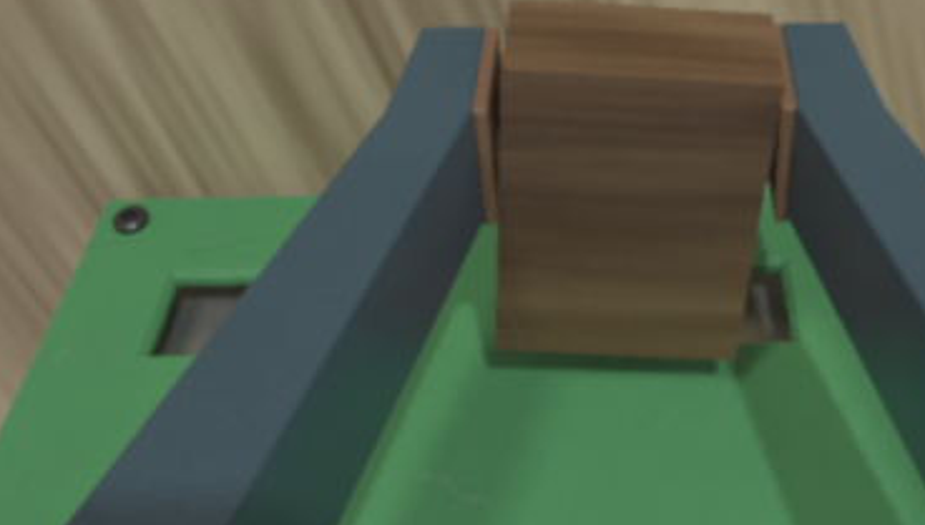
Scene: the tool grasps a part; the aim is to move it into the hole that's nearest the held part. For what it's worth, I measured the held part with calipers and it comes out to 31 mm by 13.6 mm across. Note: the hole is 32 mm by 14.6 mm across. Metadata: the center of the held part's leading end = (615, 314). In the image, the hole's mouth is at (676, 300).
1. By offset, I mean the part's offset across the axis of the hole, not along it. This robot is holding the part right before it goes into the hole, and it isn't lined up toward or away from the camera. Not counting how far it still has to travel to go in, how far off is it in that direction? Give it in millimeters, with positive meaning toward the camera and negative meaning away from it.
+11.2 mm

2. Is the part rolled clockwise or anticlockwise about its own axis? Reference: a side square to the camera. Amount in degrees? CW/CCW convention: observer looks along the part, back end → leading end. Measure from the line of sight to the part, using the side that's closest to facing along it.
4 deg anticlockwise

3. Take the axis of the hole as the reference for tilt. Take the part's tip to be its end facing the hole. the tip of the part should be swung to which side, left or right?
right

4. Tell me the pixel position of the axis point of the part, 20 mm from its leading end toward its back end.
(626, 204)

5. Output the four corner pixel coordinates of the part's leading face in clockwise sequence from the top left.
(502, 270), (727, 281), (734, 360), (494, 349)

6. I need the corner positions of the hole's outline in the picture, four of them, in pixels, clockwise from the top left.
(567, 265), (781, 261), (793, 336), (565, 341)

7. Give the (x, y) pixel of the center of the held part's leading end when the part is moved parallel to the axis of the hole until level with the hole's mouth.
(616, 361)

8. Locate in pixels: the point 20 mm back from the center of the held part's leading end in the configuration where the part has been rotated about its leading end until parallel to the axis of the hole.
(612, 202)

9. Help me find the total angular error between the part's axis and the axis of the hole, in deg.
5
